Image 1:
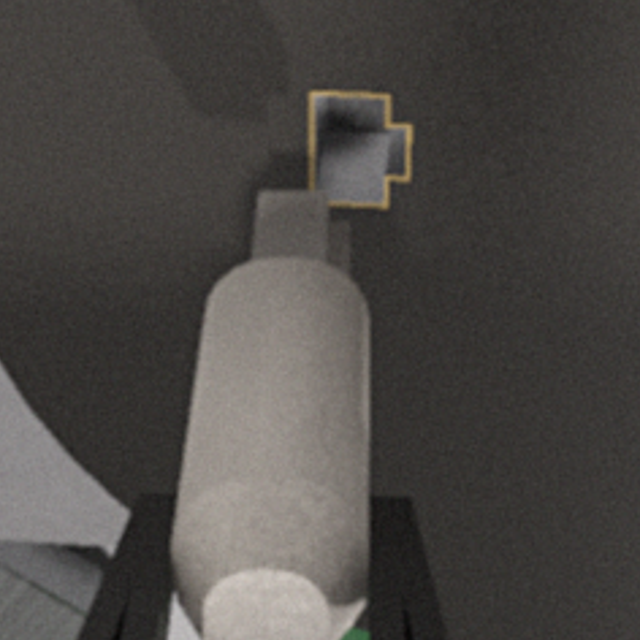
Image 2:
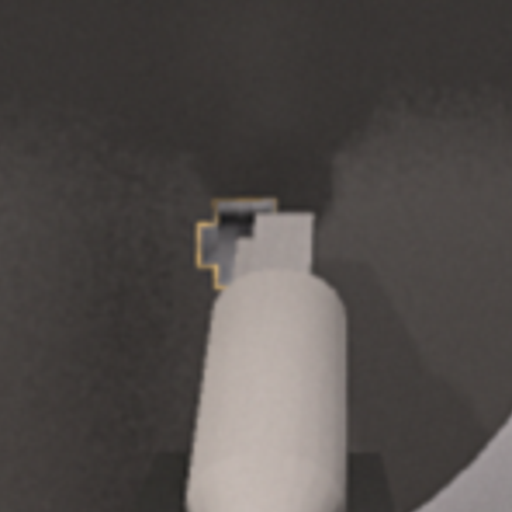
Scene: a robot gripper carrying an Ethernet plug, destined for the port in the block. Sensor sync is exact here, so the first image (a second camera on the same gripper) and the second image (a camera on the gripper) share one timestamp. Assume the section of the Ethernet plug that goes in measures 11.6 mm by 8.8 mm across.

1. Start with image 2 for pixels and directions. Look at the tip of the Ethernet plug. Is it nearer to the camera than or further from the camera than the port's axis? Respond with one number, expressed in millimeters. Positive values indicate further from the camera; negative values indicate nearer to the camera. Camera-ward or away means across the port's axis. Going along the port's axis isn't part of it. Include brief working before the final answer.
Image 2: tip at (284, 255), port at (245, 244)
Image 1: tip at (293, 241), port at (349, 149)
Let g be the gap along the axis, d the offset away from image 2's camera, and s the offset to the right in image 2
s ≈ 4.7 mm
In image 2 it looks 1.5 mm out along the axis: 0.53 g + 0.85 d - 0.02 s = 1.5
In image 1 it looks 9.7 mm out along the axis: 0.49 g - 0.86 d + 0.14 s = 9.7
Solving: g = 10.4 mm, d = -4.6 mm
Answer: -4.6

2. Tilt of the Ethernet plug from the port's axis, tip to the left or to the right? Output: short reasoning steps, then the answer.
Tip at (284, 255)
30 mm back along its center line: (273, 419)
If it were straight, that would be at (294, 419)
The difference has a component of 21.5 px to the left
At about 9.98 px/mm, that's 21.5 / 9.98 = 2.2 mm
Its back end leans asin(2.2 / 30) = 4° that way, so its tip points to the right
Answer: right
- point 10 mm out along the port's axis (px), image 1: (340, 200)
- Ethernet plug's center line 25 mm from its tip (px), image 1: (282, 400)
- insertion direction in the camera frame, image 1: [0.07, -0.38, 0.92]
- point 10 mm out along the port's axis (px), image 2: (246, 288)
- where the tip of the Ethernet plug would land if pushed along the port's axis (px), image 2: (281, 210)
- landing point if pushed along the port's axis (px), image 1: (304, 187)

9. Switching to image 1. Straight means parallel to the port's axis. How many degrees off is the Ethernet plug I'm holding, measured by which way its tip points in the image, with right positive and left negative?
-4°

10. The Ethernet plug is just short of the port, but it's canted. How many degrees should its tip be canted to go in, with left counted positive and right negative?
-4°
